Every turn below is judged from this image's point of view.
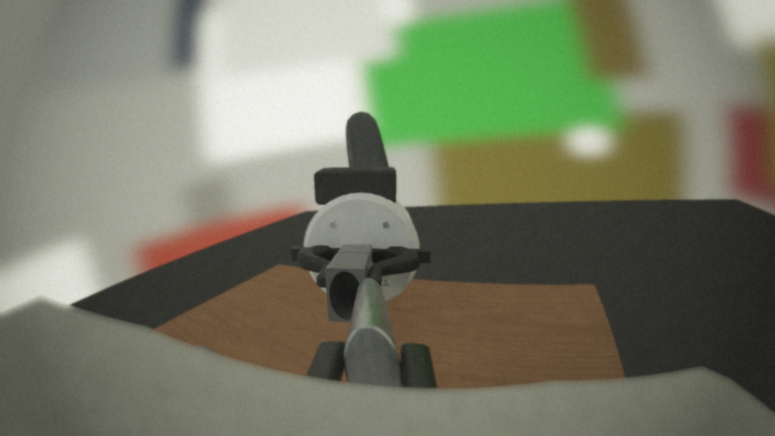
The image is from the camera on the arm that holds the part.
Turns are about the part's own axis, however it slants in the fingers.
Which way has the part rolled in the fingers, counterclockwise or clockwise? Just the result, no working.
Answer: Counterclockwise
